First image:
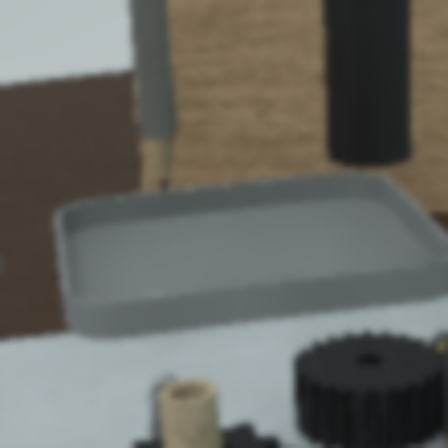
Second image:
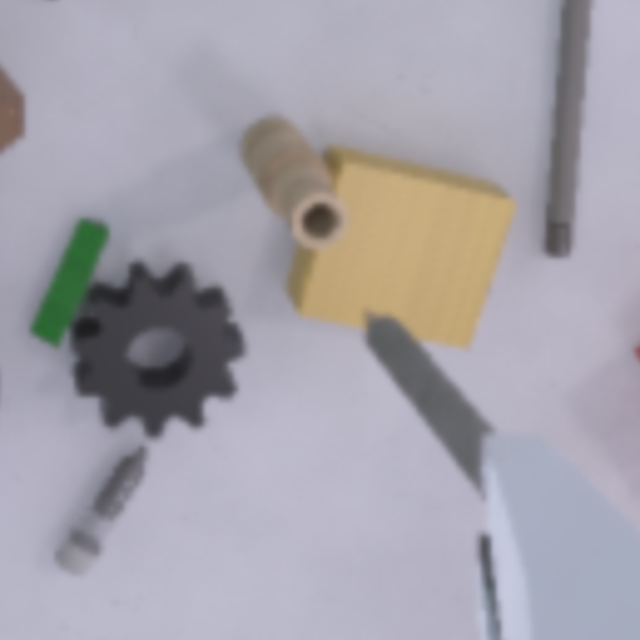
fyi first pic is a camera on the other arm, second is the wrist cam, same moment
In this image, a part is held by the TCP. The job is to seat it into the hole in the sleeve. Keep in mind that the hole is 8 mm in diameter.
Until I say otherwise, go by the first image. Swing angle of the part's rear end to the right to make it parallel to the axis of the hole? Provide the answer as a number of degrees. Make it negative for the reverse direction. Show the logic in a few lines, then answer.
Leading end at (165, 191)
30 mm back along its center line: (151, 48)
If it were straight, that would be at (154, 47)
The difference has a component of 2.7 px to the left
At about 5.12 px/mm, that's 2.7 / 5.12 = 0.5 mm
Its rear end leans asin(0.5 / 30) = 1° that way, so its leading end points to the right
So: +1

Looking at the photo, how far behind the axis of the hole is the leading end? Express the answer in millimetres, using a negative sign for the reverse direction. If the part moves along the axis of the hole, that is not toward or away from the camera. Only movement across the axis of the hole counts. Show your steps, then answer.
The first image: leading end at (165, 191), hole at (188, 390)
The second image: leading end at (365, 312), hole at (320, 221)
Let g be the gap along the axis, d the offset away from the first image's camera, and s the offset to the right in the first image
s ≈ -1.1 mm
In the first image it looks 41.0 mm out along the axis: 0.91 g + 0.42 d = 41.0
In the second image it looks -2.1 mm across the axis (right is positive): -0.88 d - 0.48 s = -2.1
Solving: g = 43.7 mm, d = 3.0 mm
So: +3.0

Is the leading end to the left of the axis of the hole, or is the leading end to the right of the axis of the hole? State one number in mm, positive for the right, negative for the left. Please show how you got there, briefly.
Leading end at (165, 191), hole at (188, 390)
Gap along the axis ≈ 43.7 mm
Pushed straight in, it lands at (182, 385)
Its miss has a component of 5.3 px to the left
Scale that way ≈ 4.64 px/mm
Offset = 5.3 / 4.64 = 1.1 mm
So: -1.1
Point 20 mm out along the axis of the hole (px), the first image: (180, 303)
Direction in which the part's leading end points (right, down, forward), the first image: [0.03, 0.83, 0.56]
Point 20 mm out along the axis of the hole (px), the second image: (340, 253)
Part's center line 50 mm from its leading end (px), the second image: (455, 422)
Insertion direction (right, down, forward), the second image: [-0.20, -0.28, 0.94]
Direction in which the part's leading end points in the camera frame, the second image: [-0.24, -0.24, 0.94]
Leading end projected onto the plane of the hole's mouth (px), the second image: (317, 236)
